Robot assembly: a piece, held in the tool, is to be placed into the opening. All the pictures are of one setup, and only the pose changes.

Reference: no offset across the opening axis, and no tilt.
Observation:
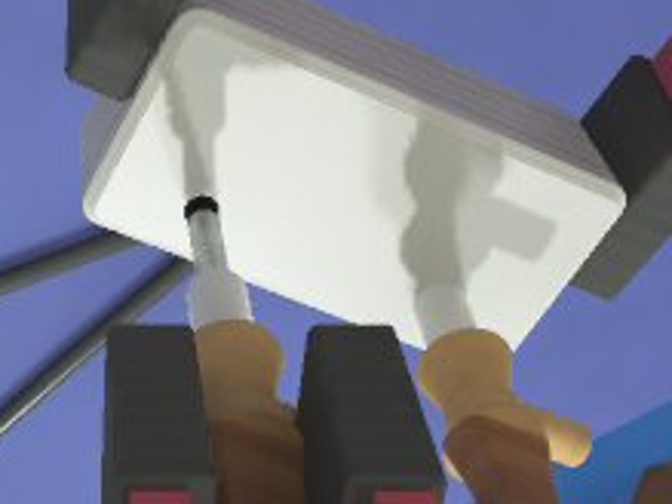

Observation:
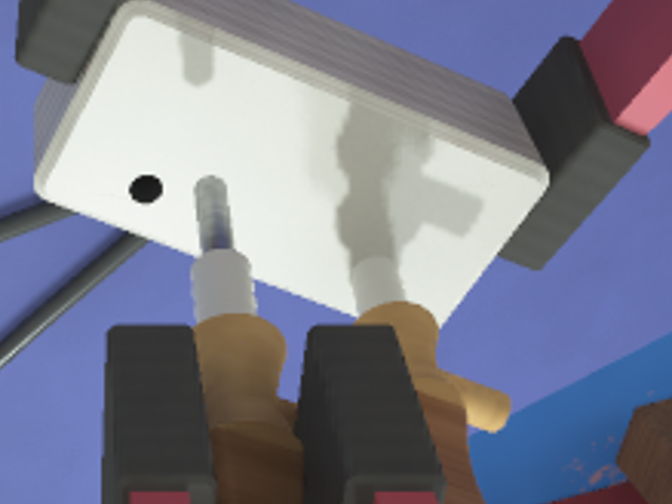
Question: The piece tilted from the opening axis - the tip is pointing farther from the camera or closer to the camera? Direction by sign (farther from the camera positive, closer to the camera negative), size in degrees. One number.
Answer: -4.7
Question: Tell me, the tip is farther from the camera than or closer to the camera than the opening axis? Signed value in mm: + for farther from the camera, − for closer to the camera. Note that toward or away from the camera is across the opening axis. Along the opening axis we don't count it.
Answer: -6.1
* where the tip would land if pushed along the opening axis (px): (200, 135)

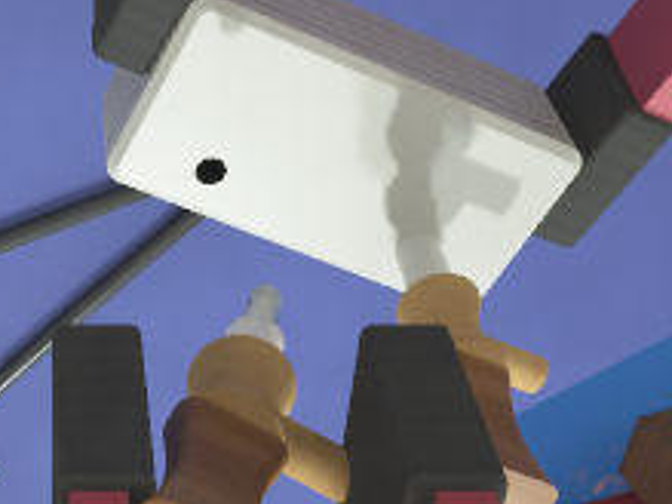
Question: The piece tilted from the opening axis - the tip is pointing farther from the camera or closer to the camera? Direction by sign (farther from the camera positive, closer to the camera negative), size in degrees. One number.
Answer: 19.0
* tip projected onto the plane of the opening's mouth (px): (238, 169)

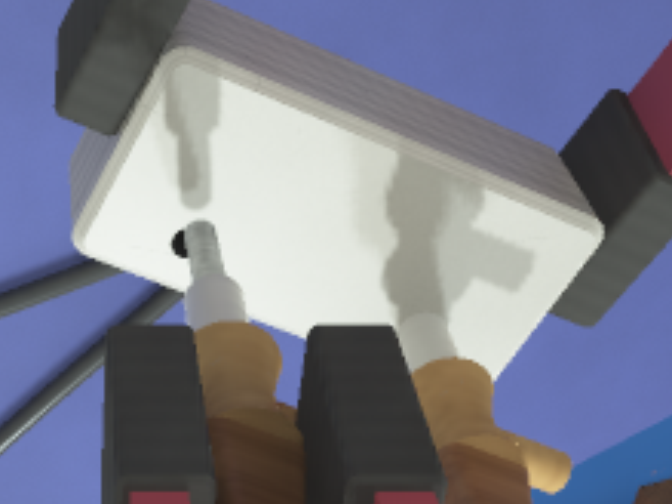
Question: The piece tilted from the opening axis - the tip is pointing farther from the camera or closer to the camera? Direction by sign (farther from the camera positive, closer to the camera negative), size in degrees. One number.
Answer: 1.1
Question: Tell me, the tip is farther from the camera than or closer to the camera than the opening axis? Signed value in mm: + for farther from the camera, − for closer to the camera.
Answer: -3.3
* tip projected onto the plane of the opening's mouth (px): (196, 216)

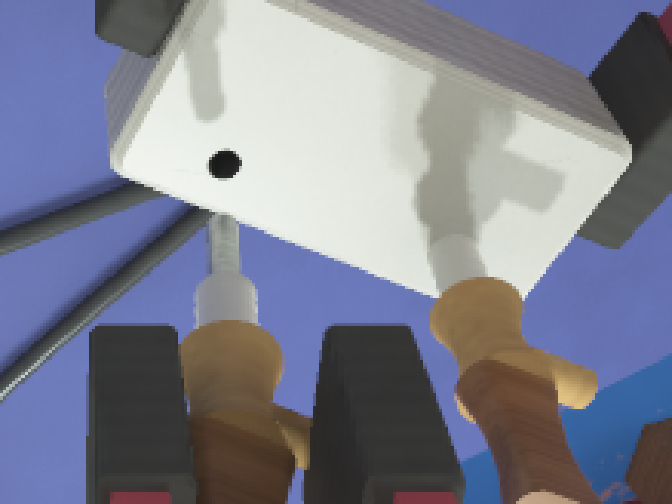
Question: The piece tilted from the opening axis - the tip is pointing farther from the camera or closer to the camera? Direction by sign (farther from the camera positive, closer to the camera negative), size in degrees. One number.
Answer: 3.2
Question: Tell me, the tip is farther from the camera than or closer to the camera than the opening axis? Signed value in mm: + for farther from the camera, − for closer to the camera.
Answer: 0.6
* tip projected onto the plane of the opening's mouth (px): (212, 172)
